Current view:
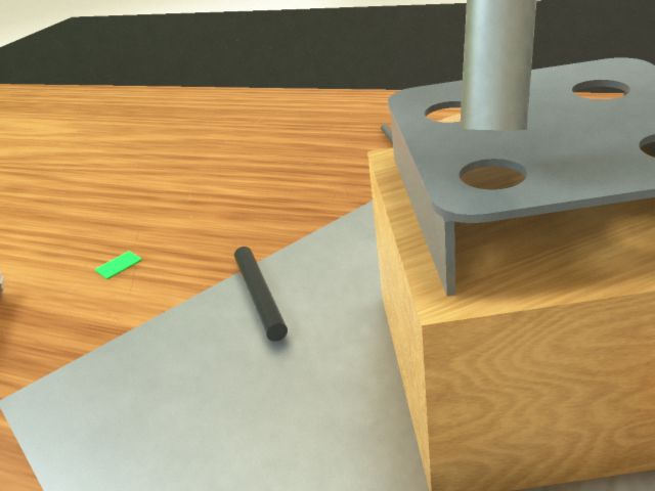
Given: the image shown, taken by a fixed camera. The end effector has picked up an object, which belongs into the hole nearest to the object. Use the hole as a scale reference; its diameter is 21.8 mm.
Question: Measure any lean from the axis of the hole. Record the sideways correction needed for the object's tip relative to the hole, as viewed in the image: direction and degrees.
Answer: Right, 3°
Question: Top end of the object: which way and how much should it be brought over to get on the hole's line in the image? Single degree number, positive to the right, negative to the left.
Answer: -3°
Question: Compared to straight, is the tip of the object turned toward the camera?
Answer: Yes
